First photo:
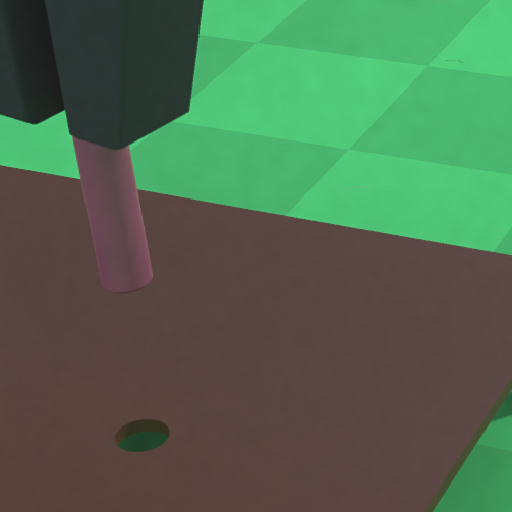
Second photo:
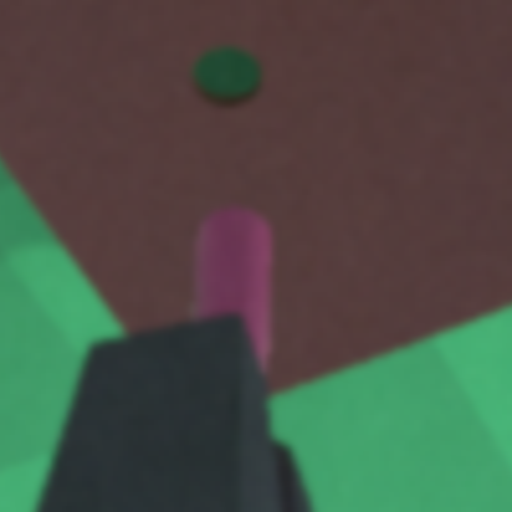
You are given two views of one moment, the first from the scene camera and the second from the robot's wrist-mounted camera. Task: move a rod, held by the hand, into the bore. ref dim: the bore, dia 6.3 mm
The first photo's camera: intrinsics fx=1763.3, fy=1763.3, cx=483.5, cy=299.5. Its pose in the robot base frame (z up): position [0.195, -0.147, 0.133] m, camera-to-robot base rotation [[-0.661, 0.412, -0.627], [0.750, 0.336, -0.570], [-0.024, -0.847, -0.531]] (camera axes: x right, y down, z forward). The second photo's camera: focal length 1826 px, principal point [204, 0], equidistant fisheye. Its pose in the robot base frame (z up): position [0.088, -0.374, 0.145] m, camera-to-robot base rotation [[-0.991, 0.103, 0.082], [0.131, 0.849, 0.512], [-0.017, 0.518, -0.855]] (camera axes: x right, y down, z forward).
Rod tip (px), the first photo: [127, 283]
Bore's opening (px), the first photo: [142, 435]
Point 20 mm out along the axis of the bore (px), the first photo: [118, 287]
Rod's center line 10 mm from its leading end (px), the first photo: [112, 203]
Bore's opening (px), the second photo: [227, 77]
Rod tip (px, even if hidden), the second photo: [235, 231]
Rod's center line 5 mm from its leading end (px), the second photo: [232, 272]
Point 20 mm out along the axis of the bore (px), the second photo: [225, 219]
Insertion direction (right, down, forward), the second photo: [0.02, -0.52, 0.86]
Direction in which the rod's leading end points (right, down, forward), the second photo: [0.05, -0.51, 0.86]
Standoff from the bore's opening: 20.6 mm
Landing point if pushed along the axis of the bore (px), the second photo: [235, 84]
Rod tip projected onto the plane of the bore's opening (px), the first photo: [151, 435]
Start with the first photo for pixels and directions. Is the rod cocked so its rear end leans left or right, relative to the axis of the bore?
Left
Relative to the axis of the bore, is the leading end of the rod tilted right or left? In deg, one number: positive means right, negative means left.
+2
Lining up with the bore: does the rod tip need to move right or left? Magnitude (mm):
1.0 mm left
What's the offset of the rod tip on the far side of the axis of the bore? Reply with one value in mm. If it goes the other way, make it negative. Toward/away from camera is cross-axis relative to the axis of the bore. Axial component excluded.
-0.3
